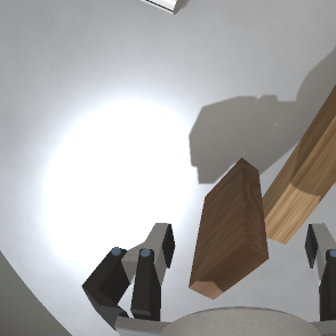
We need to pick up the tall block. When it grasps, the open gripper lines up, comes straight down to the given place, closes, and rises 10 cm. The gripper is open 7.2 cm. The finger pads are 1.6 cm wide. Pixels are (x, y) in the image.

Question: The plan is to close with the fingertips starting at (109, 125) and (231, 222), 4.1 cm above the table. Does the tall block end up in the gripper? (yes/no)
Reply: no
